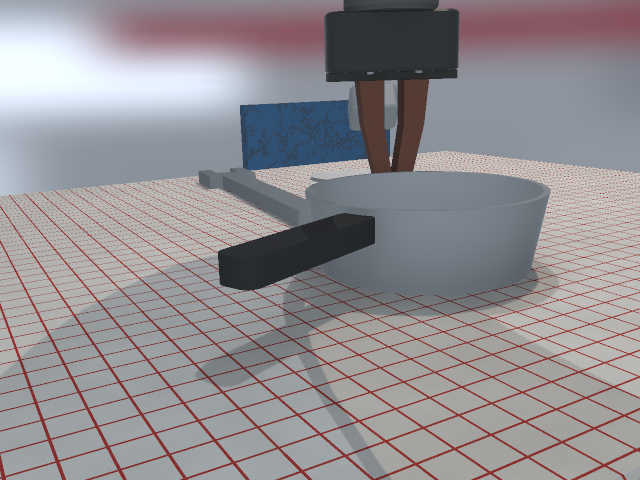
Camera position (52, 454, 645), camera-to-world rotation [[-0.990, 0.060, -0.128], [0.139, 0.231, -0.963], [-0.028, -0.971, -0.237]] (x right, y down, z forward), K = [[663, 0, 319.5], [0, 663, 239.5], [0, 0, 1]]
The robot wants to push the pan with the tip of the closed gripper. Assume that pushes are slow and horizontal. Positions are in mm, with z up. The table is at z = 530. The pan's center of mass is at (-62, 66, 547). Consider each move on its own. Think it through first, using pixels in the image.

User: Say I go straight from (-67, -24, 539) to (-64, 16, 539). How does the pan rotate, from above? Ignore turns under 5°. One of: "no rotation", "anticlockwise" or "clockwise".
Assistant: Center of mass: (418, 238)
Path: (391, 221) to (401, 233)
Looking along the push, its line passes 1 mm right of the center of mass.
That leaves almost no lever to turn it.
Answer: no rotation

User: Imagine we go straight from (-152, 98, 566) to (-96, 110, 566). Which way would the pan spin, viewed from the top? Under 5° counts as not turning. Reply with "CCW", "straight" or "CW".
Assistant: Center of mass: (418, 238)
Path: (583, 210) to (500, 219)
Looking along the push, its line passes 50 mm left of the center of mass.
Pushing on the left turns it clockwise.
Answer: CW
